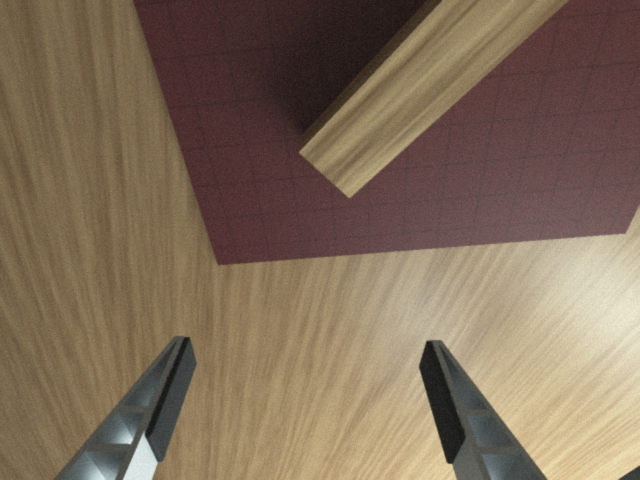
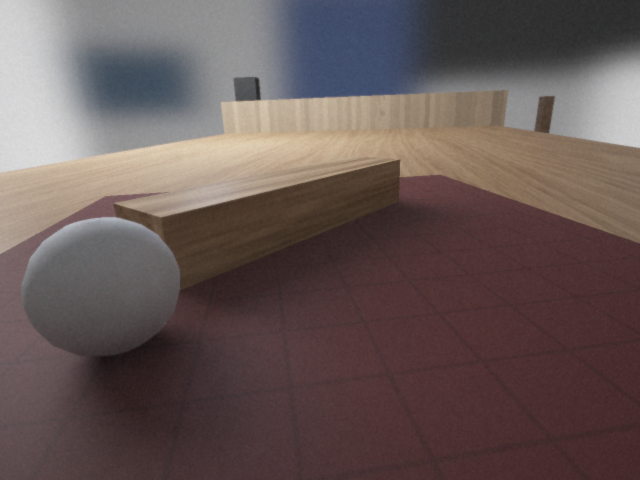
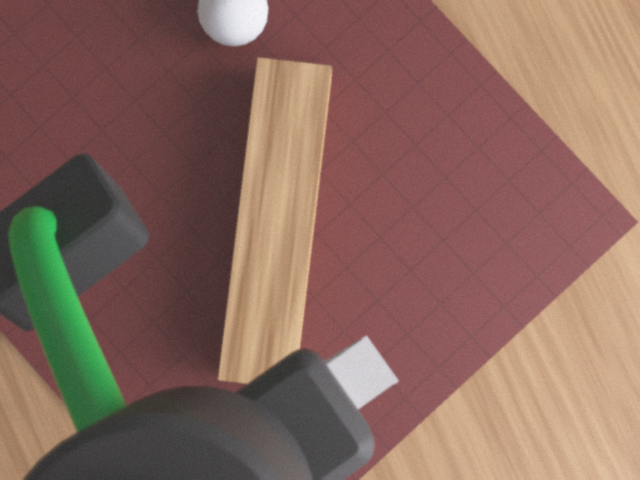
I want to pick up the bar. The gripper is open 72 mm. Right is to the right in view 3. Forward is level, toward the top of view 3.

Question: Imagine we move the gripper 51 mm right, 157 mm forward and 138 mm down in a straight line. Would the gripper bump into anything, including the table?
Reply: Yes.
